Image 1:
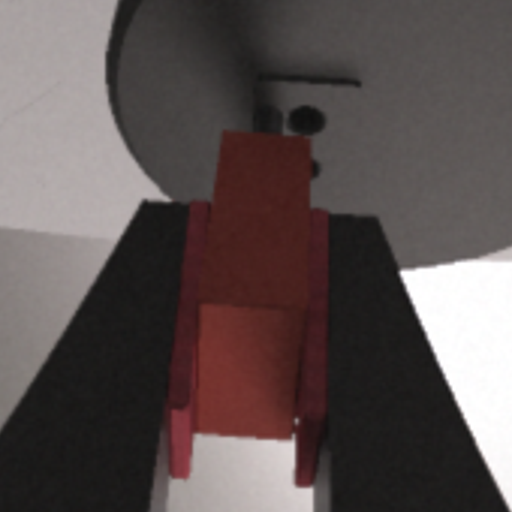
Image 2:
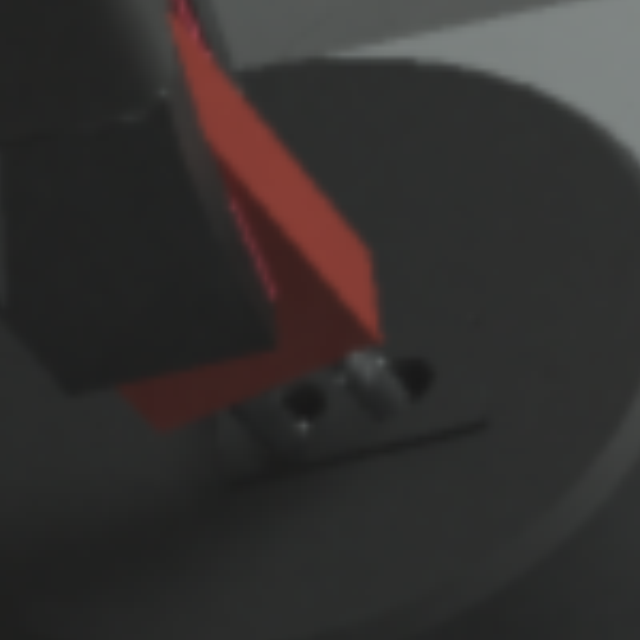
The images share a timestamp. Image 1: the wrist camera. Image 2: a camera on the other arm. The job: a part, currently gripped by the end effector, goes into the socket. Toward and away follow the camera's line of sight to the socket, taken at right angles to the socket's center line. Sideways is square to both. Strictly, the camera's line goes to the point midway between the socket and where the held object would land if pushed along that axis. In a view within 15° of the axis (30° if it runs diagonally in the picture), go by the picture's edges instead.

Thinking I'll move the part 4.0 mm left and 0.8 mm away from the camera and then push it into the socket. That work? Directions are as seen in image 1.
No. That move goes the wrong way. Swing the part's tail end 13 degrees away from the camera, pivoting on its tip. Move the part 4.0 mm right and 0.8 mm away from the camera. Then guide it straight in.
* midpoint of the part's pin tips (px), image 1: [266, 147]
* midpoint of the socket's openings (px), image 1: [303, 145]
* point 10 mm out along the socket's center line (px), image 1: [300, 212]
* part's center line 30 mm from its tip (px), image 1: [251, 329]
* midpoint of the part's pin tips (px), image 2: [338, 423]
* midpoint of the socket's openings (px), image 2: [348, 393]
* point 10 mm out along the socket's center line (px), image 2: [307, 302]
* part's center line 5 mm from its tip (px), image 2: [302, 384]
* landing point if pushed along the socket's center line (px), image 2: [343, 436]
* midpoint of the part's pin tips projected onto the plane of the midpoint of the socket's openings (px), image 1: [267, 138]
